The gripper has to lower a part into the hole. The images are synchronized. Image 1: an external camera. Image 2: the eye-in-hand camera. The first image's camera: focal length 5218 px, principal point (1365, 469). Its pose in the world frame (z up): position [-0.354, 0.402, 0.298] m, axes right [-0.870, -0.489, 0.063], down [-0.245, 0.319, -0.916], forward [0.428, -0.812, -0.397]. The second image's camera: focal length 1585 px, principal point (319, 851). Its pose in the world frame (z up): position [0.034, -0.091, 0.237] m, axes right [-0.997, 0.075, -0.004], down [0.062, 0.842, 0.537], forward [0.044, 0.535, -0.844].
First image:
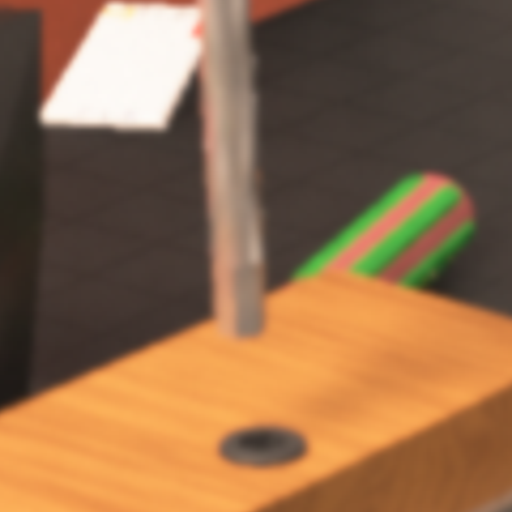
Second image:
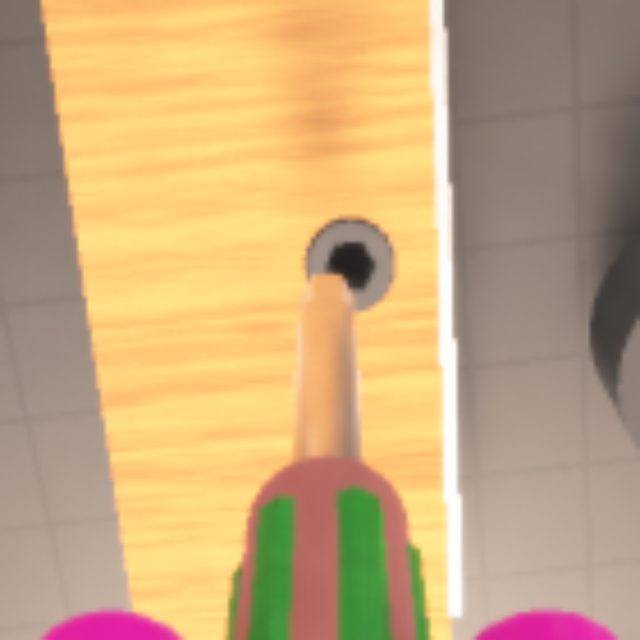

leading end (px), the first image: (242, 332)
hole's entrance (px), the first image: (263, 441)
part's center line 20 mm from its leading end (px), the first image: (233, 179)
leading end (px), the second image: (326, 296)
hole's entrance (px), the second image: (350, 267)
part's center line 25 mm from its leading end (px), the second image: (326, 368)
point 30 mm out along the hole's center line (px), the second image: (354, 333)
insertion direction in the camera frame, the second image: [0.00, -0.54, 0.84]
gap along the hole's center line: 13.5 mm
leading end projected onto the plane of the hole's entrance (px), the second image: (326, 269)
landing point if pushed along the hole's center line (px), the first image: (245, 435)
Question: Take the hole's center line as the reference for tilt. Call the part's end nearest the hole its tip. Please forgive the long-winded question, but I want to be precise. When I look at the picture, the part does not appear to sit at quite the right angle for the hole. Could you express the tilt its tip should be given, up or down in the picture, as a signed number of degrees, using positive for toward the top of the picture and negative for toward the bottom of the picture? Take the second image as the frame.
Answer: -2°
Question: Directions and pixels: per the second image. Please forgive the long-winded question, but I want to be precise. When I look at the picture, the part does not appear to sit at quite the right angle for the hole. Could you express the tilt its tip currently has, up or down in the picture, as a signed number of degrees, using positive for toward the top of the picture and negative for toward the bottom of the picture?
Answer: +2°
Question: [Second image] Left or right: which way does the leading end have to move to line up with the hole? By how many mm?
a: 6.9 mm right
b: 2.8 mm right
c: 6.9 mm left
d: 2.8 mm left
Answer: b
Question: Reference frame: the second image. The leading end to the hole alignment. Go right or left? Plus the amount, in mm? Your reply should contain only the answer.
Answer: 2.8 mm right
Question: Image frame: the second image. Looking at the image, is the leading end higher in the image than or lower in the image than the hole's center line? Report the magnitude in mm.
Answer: 0.2 mm lower
